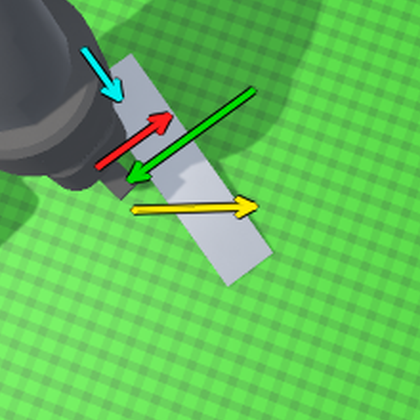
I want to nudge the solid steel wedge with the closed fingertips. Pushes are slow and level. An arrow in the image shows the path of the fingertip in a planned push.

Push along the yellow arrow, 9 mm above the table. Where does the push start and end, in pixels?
From (134, 209) to (253, 206)

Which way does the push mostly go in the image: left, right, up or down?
right

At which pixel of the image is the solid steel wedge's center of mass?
(161, 145)

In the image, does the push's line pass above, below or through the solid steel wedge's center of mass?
Below it

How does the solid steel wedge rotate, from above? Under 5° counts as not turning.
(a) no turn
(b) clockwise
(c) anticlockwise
c
